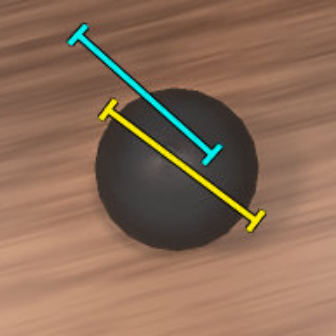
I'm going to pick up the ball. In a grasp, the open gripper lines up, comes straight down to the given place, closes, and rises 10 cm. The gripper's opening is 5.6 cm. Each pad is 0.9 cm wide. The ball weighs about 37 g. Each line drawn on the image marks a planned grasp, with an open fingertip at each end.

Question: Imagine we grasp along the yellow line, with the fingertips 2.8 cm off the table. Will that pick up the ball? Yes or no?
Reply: Yes
